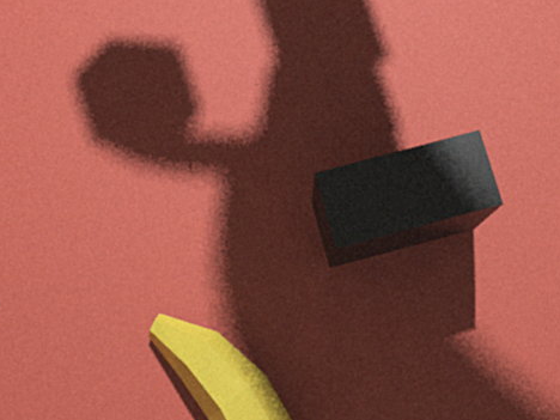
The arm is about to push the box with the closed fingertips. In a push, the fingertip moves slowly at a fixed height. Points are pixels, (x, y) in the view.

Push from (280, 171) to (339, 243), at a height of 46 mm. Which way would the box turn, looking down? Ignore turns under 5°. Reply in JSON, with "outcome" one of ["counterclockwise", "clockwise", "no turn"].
{"outcome": "counterclockwise"}
